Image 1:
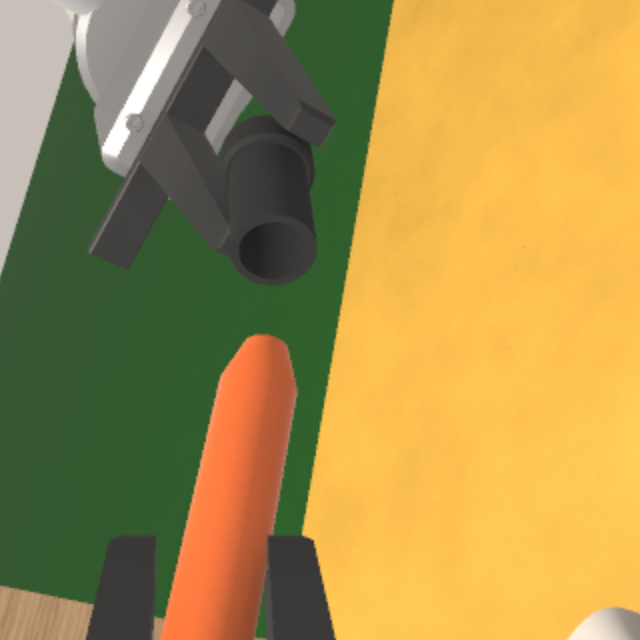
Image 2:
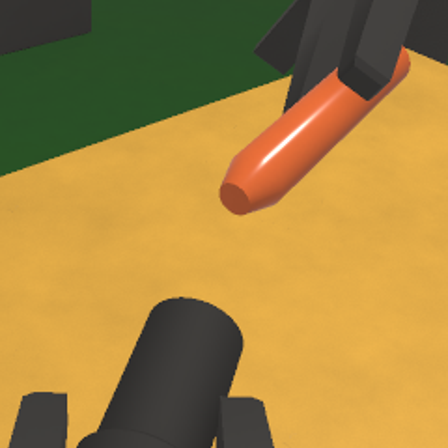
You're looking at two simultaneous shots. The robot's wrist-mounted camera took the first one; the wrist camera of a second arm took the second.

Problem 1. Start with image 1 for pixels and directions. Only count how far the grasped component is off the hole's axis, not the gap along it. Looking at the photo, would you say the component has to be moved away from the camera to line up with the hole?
Yes
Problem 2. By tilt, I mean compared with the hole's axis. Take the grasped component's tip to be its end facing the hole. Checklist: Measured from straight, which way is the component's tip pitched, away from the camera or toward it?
The tip is pitched 15° toward the camera.
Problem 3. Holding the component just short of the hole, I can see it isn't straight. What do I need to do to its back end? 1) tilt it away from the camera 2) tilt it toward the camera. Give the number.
2
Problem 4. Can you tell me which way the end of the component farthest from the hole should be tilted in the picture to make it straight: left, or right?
Right
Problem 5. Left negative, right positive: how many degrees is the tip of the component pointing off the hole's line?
13°
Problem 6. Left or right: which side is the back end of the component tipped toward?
Left
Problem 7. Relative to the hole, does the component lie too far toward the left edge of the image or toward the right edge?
It lies too far toward the left edge.
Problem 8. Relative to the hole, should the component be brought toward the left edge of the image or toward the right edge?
It should be brought toward the right edge.
